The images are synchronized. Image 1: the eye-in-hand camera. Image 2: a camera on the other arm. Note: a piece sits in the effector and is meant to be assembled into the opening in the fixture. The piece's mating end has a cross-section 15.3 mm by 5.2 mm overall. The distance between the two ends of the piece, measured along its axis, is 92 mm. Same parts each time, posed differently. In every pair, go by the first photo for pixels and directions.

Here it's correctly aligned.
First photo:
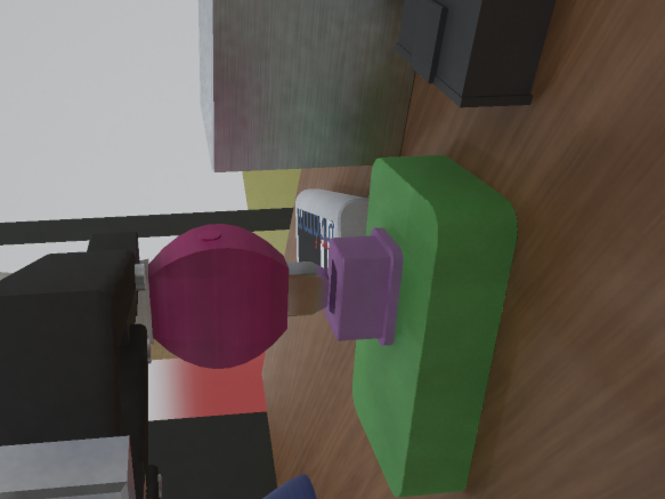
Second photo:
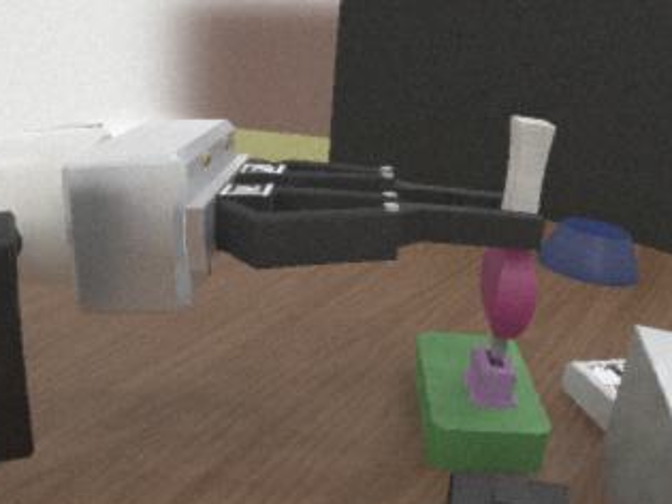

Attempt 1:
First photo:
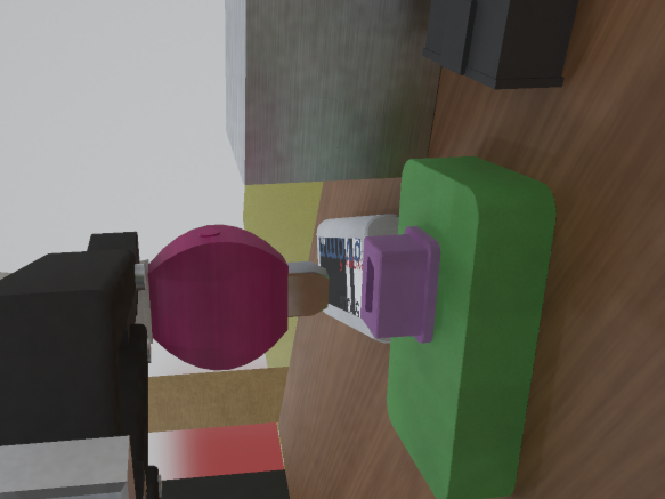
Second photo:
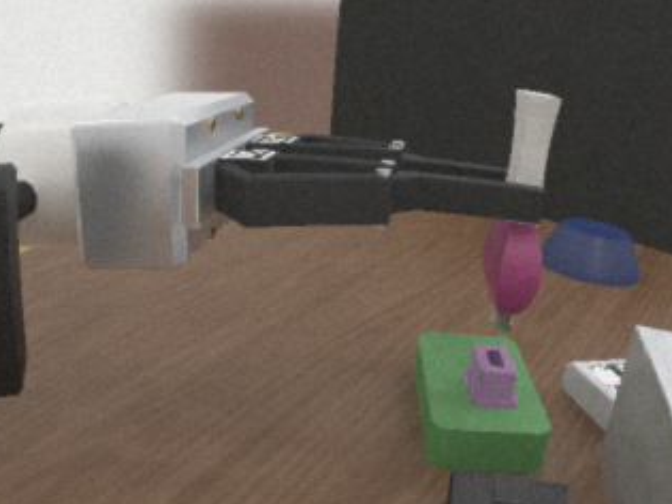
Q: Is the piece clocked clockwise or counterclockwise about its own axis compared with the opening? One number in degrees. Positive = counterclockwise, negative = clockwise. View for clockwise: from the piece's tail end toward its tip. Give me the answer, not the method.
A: 0
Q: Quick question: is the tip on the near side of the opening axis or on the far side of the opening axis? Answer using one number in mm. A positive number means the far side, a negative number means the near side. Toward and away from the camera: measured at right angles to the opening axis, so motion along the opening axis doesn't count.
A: -0.1
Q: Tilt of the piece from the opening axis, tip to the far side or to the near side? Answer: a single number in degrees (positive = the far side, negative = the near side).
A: 0
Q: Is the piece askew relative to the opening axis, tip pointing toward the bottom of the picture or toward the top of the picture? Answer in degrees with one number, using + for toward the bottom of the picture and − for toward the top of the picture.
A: 0
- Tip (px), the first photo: [326, 290]
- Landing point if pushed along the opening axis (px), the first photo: [369, 287]
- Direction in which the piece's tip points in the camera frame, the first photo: [1.00, -0.06, 0.08]
